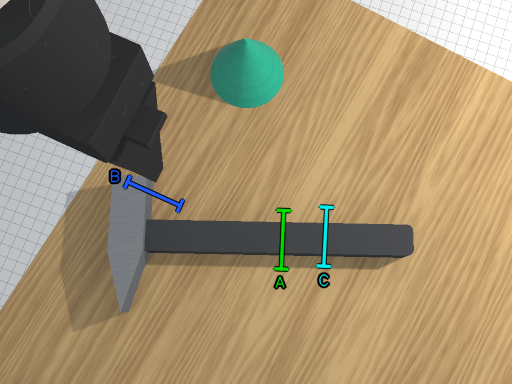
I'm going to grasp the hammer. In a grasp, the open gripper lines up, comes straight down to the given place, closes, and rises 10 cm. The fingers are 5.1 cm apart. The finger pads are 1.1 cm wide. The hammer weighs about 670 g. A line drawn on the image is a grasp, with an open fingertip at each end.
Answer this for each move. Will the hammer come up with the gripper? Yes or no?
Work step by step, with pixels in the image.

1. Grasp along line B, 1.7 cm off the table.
Open fingertips: (127, 181) and (180, 205)
Way in: a finger hits the hammer at (126, 175).
Answer: No
